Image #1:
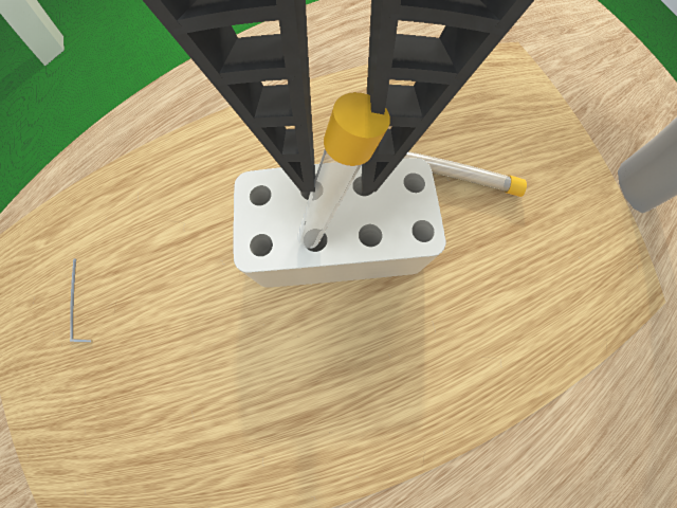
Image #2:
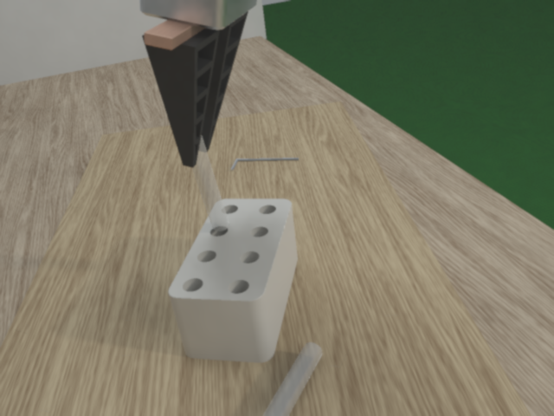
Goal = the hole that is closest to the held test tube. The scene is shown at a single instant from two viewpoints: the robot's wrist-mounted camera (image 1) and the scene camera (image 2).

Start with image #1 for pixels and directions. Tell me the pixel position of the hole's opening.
(315, 240)
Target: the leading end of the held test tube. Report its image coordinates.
(308, 237)
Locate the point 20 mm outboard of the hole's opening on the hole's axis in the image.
(312, 228)
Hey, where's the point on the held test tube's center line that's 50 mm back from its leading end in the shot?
(324, 201)
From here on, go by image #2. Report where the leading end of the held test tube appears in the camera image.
(221, 225)
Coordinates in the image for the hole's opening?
(219, 231)
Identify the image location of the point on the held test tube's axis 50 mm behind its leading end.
(203, 173)
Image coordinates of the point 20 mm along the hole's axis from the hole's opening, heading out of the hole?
(214, 207)
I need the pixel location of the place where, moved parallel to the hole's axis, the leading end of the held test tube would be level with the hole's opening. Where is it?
(221, 228)
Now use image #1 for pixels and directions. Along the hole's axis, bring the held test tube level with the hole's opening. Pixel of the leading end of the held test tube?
(309, 239)
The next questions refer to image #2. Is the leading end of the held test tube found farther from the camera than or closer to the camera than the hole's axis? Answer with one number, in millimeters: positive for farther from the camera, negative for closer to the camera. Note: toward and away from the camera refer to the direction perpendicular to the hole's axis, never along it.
2.7
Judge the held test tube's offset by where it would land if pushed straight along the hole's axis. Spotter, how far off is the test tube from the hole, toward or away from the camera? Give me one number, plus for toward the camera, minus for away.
-2.7 mm
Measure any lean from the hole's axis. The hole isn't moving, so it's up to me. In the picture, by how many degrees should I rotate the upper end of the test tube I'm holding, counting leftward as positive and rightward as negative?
-5°
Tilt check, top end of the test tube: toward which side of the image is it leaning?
Left
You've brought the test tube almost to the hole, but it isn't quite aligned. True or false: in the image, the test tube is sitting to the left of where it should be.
False
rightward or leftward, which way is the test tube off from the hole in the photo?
rightward
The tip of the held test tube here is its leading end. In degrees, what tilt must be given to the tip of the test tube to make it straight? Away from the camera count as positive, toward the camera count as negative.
-11°
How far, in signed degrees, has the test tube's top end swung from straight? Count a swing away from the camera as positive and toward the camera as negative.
-11°
